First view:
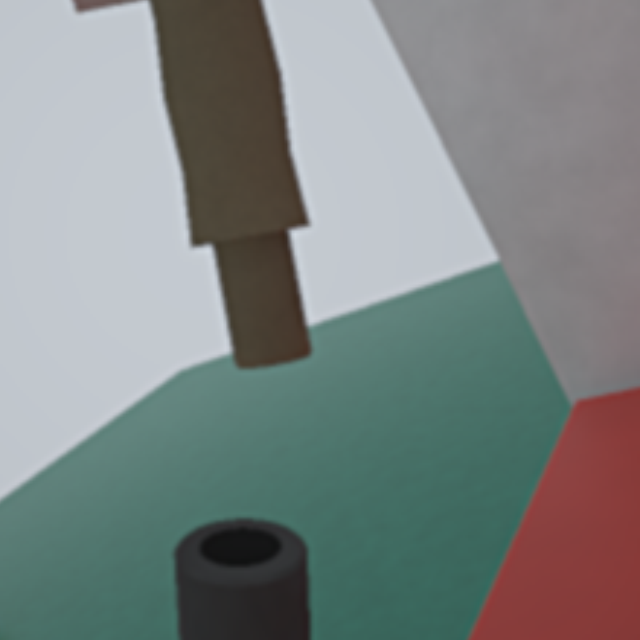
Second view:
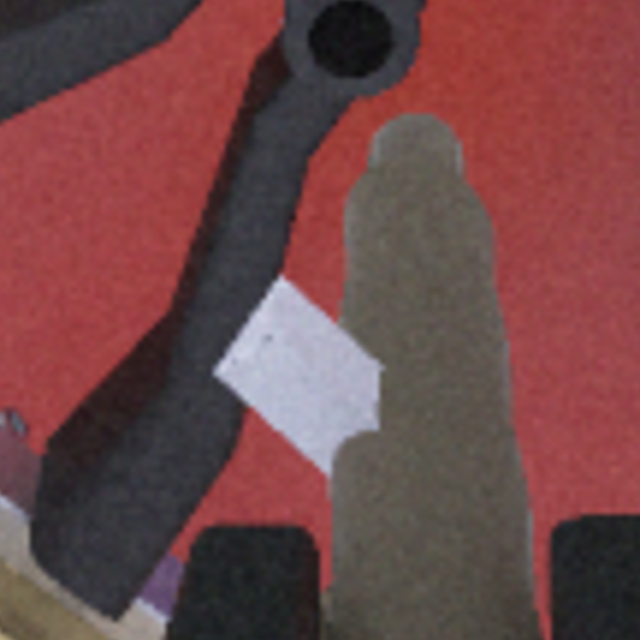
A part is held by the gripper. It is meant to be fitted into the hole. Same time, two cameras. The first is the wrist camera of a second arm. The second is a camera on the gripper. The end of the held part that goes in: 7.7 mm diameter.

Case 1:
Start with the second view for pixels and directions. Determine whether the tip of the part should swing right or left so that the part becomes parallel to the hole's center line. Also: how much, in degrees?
1° left
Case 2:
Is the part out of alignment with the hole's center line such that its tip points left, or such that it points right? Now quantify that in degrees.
1° right
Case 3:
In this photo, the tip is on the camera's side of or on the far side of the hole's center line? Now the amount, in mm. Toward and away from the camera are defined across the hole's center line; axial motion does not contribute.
0.5 mm to the far side
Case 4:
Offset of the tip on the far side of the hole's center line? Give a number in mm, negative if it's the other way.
0.5
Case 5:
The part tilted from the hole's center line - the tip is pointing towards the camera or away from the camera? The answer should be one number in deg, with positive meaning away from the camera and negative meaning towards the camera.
10
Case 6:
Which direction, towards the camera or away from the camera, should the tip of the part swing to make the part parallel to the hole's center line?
Towards
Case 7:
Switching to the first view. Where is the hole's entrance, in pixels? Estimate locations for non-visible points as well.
[240, 546]
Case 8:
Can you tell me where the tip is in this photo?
[273, 360]
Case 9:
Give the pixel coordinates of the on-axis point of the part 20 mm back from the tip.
[235, 157]
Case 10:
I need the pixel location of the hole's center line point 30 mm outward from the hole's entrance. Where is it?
[224, 229]
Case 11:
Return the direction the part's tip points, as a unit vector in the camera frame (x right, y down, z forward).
[0.18, 0.98, -0.04]
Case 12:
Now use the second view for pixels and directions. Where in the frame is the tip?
[415, 157]
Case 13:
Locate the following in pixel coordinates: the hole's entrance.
[351, 39]
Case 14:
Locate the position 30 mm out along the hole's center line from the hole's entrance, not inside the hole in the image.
[351, 265]
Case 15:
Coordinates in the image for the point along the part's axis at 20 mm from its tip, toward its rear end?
[421, 288]
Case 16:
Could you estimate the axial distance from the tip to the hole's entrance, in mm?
16.8
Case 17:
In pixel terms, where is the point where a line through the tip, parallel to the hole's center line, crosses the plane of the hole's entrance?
[408, 42]
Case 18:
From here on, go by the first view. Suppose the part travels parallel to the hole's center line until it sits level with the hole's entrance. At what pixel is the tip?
[281, 528]
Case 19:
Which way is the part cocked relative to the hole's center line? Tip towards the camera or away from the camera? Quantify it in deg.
7° towards
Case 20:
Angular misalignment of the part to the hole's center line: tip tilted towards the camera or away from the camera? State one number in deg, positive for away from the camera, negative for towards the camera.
-7
